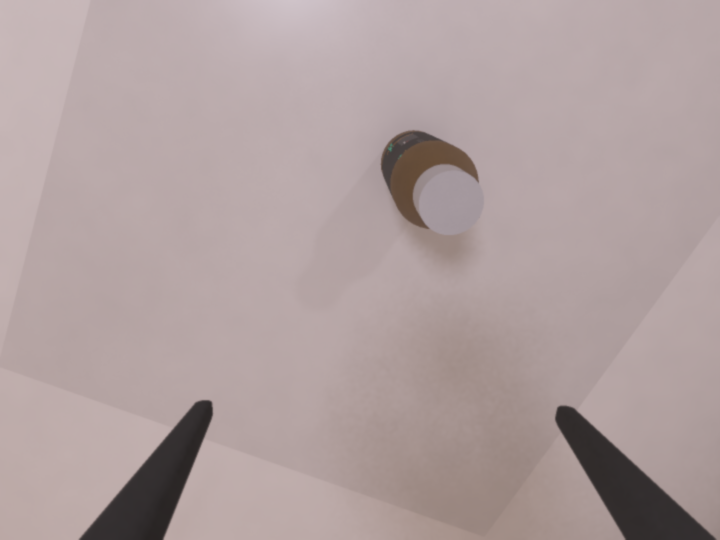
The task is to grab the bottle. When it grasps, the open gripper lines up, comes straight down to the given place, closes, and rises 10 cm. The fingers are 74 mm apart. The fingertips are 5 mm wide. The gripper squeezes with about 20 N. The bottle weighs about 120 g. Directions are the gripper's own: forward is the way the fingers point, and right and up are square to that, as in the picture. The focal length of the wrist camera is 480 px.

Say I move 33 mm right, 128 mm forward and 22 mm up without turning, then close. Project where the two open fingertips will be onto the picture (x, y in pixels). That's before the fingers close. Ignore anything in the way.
[359, 195] and [521, 200]

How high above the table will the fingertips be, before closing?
118 mm

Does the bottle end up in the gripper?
Yes.

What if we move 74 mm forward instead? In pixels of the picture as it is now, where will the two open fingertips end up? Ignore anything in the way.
[267, 281] and [472, 286]

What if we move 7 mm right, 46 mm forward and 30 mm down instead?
[278, 399] and [503, 403]

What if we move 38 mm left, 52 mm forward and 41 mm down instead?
[150, 414] and [367, 417]

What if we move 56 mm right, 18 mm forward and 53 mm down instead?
[437, 526] and [686, 528]

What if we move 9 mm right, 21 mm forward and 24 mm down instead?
[271, 436] and [539, 440]

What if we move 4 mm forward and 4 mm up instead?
[216, 381] and [550, 386]

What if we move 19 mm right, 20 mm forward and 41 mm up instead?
[307, 200] and [632, 210]

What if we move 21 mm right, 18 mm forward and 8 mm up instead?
[315, 336] and [612, 342]
